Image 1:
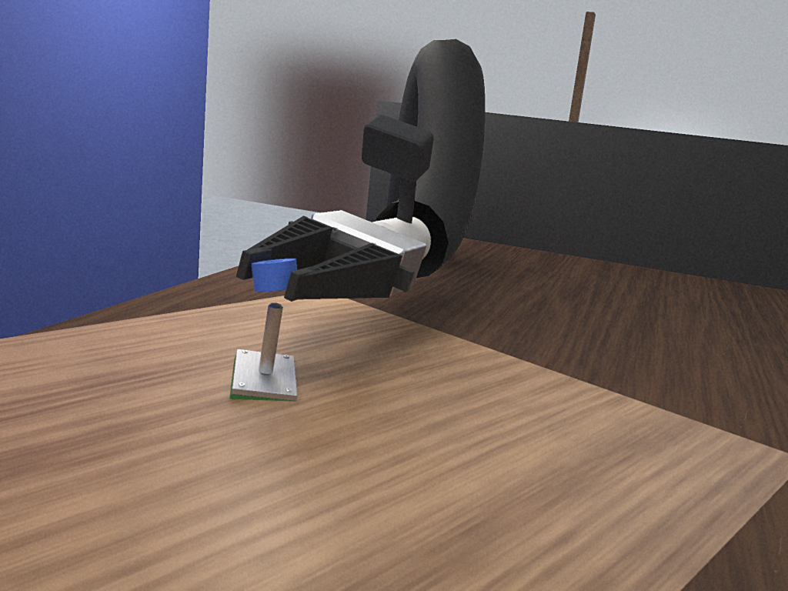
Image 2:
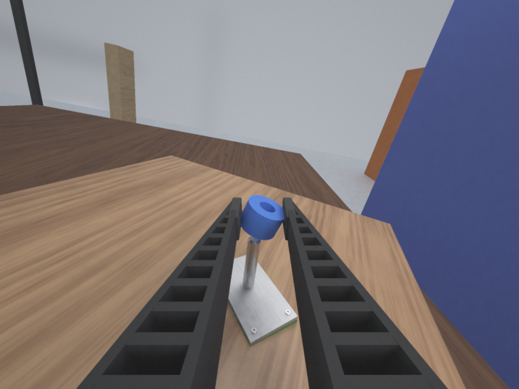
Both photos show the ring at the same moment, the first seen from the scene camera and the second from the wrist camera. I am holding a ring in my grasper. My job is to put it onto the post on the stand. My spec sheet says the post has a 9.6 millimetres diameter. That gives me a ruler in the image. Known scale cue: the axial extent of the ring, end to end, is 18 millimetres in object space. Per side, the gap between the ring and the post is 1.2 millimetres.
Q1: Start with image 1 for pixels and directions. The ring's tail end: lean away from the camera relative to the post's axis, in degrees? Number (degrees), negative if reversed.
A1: +9

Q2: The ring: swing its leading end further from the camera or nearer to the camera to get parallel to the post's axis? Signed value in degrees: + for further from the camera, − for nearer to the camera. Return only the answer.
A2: +9

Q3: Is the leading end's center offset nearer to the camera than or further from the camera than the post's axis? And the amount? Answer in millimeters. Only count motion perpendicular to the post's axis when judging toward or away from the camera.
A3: 0.4 mm nearer

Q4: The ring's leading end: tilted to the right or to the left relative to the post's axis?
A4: right

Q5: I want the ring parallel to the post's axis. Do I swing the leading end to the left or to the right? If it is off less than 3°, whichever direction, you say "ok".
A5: left
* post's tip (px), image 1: (275, 304)
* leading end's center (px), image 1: (276, 288)
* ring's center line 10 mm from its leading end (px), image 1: (275, 273)
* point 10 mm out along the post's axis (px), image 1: (278, 289)
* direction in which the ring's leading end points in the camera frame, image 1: [0.09, 0.99, 0.12]
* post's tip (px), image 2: (254, 238)
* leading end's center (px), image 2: (257, 226)
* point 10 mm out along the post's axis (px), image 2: (256, 227)
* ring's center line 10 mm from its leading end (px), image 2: (262, 215)
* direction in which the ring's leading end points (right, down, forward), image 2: [-0.41, 0.81, 0.41]
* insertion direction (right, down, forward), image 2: [-0.13, 0.89, 0.44]
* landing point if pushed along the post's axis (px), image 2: (255, 237)
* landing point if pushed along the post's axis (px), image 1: (274, 304)

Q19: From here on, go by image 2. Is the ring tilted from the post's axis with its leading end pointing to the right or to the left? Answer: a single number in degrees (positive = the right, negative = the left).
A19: -17

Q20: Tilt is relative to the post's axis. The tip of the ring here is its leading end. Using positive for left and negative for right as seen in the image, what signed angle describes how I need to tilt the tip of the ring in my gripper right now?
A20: -17°
